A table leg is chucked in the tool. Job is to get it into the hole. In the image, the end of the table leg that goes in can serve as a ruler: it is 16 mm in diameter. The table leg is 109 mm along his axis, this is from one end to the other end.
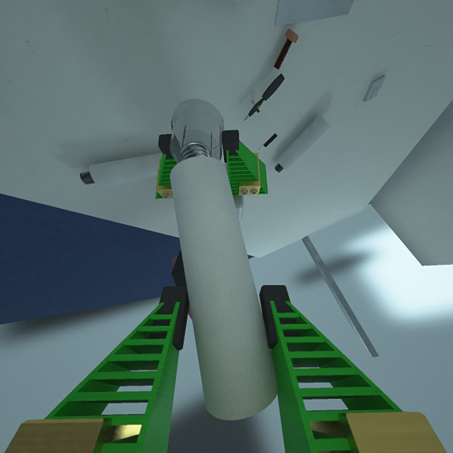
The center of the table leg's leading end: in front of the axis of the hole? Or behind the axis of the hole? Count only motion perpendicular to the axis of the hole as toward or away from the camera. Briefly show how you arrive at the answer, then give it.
Tip at [194, 152], hole at [196, 153]
Gap along the axis ≈ 1.8 mm
Pushed straight in, it lands at [194, 150]
Its miss has a component of 3.0 px toward the viewer
Scale that way ≈ 1.39 px/mm
Offset = 3.0 / 1.39 = 2.2 mm
Answer: In front

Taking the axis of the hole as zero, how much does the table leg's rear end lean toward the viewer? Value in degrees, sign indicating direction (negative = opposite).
-3

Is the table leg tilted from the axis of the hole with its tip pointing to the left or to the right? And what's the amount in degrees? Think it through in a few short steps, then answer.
Tip at [194, 152]
50 mm back along its center line: [211, 237]
If it were straight, that would be at [186, 236]
The difference has a component of 24.8 px to the right
At about 2.21 px/mm, that's 24.8 / 2.21 = 11.2 mm
Its rear end leans asin(11.2 / 50) = 13° that way, so its tip points to the left
Answer: 13° left

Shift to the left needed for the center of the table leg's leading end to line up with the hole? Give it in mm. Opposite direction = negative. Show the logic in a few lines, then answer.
Tip at [194, 152], hole at [196, 153]
Gap along the axis ≈ 1.8 mm
Pushed straight in, it lands at [194, 150]
Its miss has a component of 2.3 px to the left
Scale that way ≈ 1.8 px/mm
Offset = 2.3 / 1.8 = 1.3 mm
Answer: -1.3
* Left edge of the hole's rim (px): [181, 150]
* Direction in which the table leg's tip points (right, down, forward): [-0.22, -0.93, 0.30]
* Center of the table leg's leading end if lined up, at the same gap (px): [196, 155]
